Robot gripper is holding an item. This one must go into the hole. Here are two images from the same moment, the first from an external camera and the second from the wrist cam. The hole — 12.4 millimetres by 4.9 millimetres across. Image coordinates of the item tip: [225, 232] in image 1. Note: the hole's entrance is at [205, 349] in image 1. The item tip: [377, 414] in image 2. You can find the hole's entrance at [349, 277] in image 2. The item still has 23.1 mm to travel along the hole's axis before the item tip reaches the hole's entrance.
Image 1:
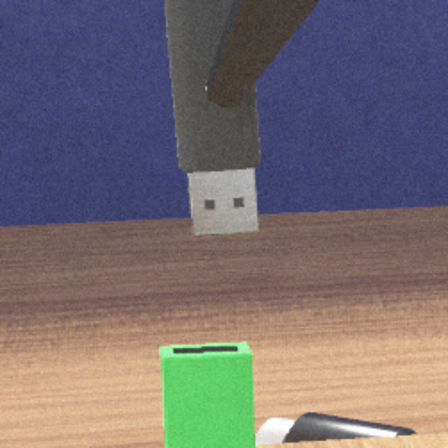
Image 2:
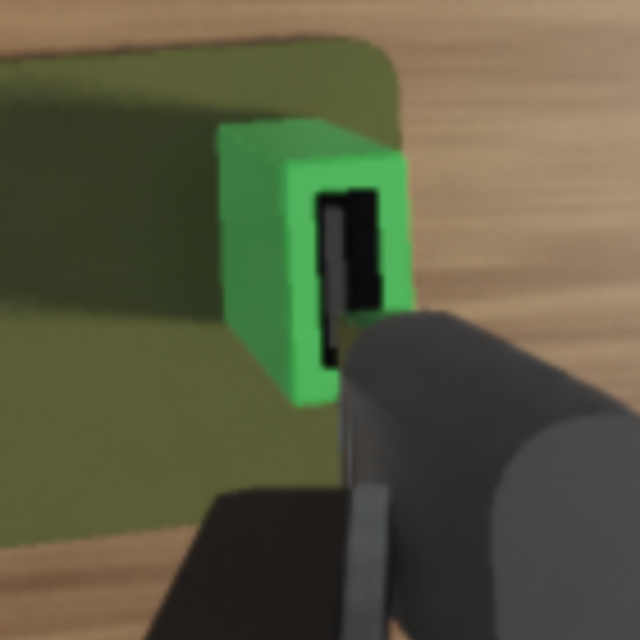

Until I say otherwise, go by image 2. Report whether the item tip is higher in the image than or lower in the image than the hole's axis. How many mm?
lower, 4 mm

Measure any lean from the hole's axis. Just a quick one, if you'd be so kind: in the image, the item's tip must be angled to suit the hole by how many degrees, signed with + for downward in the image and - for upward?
-3°

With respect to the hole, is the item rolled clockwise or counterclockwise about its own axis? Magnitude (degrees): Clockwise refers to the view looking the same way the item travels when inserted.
0°
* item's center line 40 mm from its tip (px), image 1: [207, 9]
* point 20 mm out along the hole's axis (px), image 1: [201, 246]
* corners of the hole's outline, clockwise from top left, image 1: [172, 348], [236, 344], [239, 351], [173, 354]
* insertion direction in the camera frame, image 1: [-0.01, 0.95, 0.30]
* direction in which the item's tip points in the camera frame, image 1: [0.04, 0.95, 0.32]
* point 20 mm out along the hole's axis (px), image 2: [414, 325]
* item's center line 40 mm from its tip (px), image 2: [569, 579]
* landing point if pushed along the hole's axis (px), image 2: [307, 344]
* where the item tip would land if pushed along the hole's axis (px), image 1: [229, 352]
